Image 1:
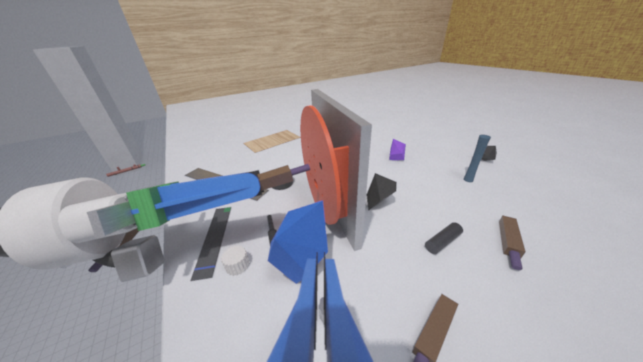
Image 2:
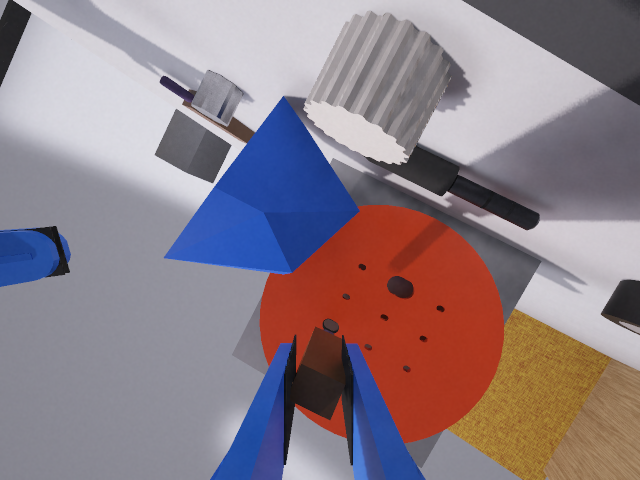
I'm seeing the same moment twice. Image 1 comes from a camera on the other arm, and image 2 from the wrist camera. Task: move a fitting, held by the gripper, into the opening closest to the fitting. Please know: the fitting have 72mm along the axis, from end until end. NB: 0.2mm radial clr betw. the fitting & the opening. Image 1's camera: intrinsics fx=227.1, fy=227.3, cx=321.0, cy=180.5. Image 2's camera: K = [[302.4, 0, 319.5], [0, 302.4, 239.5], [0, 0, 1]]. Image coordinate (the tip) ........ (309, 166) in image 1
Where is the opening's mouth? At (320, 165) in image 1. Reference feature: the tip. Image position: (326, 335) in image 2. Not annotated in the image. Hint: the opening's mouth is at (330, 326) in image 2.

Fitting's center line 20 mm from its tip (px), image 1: (290, 172)
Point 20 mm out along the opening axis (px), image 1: (301, 169)
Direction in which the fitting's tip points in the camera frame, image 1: [0.94, -0.31, 0.17]
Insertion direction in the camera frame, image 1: [0.95, -0.21, 0.24]
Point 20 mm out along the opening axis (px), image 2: (326, 338)
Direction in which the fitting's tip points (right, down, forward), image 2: [0.07, 0.09, 0.99]
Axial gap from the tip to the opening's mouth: 0.0121 m
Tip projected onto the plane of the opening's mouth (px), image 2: (329, 328)
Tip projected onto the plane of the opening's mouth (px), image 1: (320, 164)
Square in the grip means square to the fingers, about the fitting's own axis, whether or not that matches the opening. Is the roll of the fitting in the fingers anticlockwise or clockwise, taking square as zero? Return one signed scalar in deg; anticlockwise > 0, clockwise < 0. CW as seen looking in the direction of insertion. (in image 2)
-23
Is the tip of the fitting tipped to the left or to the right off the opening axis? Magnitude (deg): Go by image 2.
1° left
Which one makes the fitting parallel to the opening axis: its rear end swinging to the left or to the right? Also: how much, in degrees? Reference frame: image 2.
1° left
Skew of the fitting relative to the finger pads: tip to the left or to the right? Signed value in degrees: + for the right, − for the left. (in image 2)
4
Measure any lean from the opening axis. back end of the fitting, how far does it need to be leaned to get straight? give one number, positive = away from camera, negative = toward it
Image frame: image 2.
+7°
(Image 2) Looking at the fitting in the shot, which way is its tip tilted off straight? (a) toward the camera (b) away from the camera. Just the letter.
b
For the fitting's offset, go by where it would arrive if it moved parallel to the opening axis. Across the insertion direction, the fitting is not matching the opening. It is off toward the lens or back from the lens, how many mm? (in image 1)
Toward the lens, 0.9 mm.
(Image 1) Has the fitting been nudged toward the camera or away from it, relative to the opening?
Toward it
